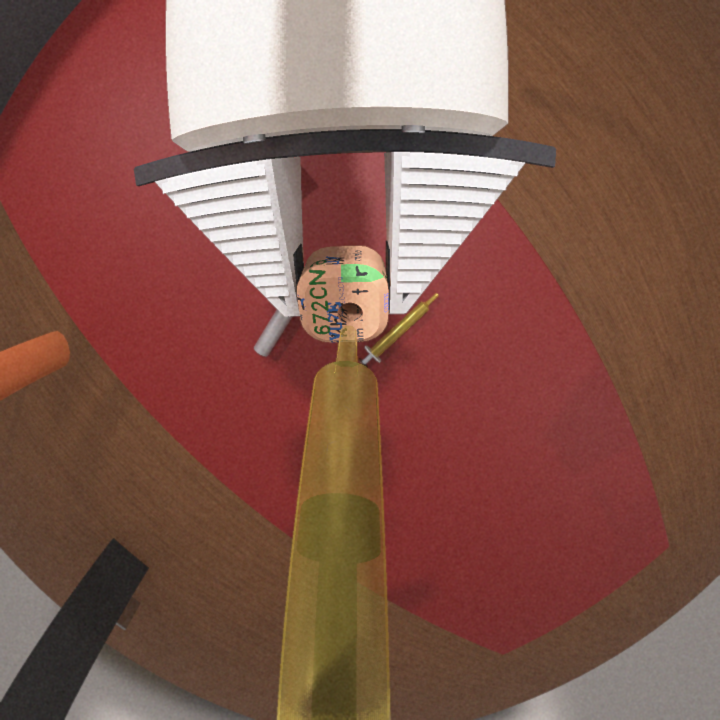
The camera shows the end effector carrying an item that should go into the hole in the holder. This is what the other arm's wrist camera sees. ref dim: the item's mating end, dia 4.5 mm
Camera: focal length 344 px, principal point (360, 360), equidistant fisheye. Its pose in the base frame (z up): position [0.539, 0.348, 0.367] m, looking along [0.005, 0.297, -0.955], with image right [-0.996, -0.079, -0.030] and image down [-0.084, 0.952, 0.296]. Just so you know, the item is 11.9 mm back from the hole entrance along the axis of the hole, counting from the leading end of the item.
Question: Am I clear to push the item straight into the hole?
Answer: Not yet. Shift the item 2.2 mm further from the camera. Then guide it straight in.
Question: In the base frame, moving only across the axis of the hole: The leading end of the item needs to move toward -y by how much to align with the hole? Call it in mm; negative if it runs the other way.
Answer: -2.0
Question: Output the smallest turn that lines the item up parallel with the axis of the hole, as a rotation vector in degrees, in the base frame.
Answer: [0, 0, 0]
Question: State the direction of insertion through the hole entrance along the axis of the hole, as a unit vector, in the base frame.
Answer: [0.05, -0.36, -0.93]
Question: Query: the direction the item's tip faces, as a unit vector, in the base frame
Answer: [0.05, -0.35, -0.93]
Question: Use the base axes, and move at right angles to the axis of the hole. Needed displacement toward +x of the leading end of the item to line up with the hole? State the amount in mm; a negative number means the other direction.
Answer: -0.1
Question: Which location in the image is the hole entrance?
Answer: (350, 313)
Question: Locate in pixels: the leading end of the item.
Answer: (348, 332)
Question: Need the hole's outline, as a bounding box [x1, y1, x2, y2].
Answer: [337, 302, 362, 324]
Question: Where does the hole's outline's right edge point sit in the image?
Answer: (362, 314)
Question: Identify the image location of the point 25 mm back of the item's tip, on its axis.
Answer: (344, 413)
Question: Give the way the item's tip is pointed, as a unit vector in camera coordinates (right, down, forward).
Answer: [0.00, -0.62, 0.79]
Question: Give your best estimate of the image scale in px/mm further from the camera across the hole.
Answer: 3.3
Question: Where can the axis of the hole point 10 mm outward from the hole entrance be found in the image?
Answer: (348, 335)
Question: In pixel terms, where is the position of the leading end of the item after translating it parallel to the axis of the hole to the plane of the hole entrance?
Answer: (350, 306)
